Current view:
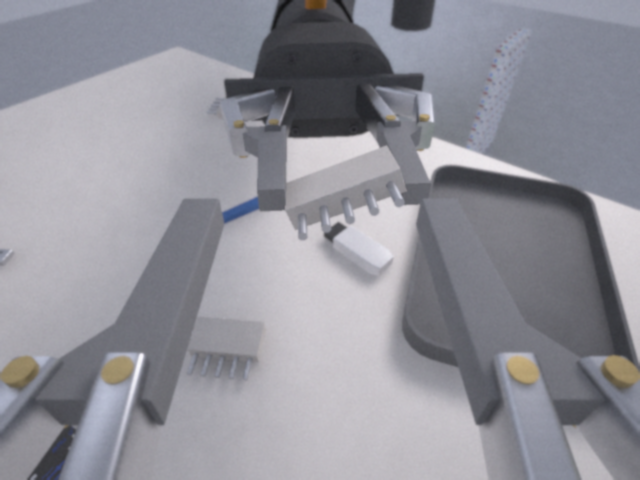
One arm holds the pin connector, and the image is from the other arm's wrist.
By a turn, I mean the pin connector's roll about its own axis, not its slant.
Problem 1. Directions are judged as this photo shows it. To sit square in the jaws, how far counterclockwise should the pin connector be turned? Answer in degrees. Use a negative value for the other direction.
-20
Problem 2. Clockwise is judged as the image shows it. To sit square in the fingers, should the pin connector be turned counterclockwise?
No
